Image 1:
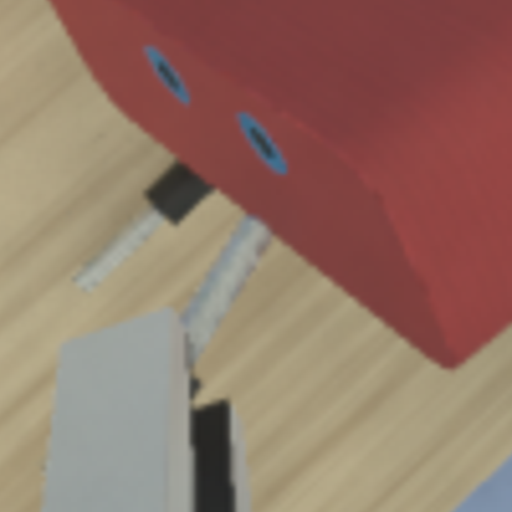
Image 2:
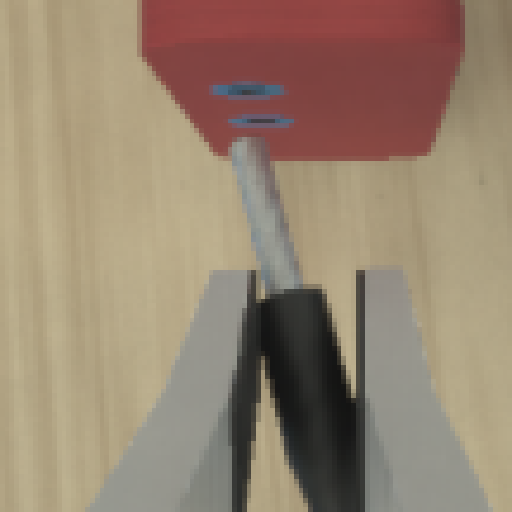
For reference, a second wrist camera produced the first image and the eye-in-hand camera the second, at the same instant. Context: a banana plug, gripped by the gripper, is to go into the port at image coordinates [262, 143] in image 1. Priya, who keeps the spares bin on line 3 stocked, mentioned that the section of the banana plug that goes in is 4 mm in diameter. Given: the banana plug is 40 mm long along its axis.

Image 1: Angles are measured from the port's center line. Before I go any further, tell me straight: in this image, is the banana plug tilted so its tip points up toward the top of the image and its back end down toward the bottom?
Yes

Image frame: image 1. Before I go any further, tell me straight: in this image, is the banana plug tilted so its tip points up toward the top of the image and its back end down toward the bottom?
Yes

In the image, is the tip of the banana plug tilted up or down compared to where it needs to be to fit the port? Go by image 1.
up

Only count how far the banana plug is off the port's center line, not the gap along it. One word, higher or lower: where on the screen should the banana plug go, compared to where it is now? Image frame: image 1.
higher

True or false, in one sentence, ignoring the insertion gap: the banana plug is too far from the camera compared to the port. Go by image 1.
False, it is not too far from the camera.
